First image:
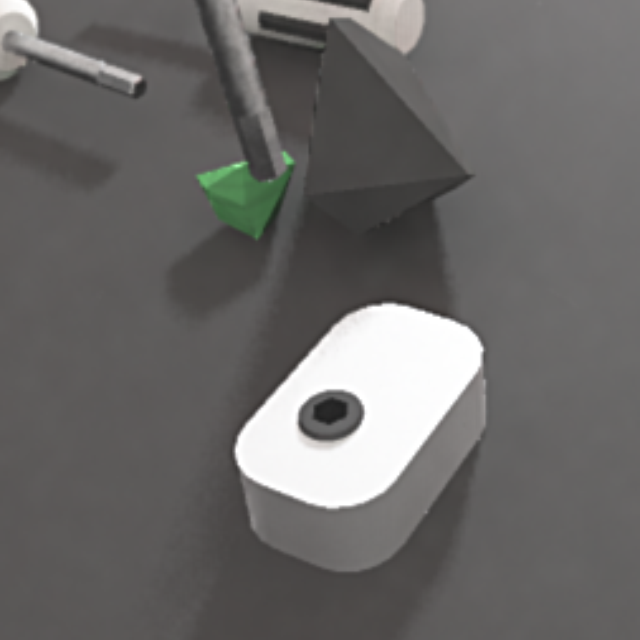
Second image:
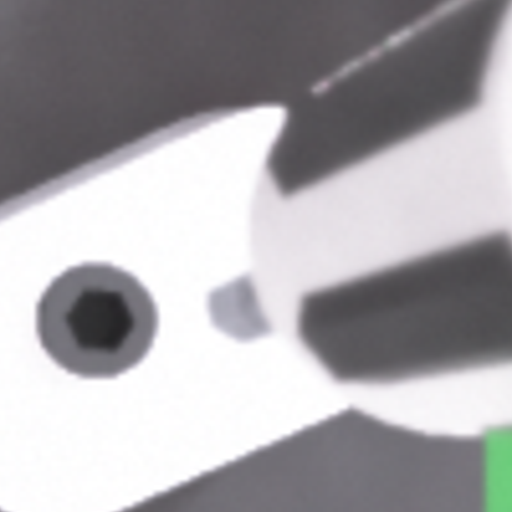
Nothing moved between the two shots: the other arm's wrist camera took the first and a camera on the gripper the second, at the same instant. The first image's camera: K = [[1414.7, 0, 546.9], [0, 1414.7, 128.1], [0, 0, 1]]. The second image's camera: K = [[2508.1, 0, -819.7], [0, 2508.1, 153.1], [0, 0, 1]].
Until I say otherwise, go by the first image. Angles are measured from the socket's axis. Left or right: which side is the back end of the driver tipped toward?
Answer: Left
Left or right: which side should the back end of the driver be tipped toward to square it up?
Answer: Right
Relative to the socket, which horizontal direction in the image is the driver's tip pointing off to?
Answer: Right
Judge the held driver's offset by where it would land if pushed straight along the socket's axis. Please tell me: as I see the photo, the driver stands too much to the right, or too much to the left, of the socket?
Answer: Too much to the left
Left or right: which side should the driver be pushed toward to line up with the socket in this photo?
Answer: right
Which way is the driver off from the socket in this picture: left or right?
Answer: left
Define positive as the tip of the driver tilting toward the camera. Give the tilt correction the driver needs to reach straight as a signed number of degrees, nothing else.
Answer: -6
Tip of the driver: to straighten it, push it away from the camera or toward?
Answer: Away
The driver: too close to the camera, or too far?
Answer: Too far
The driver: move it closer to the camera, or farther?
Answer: Closer
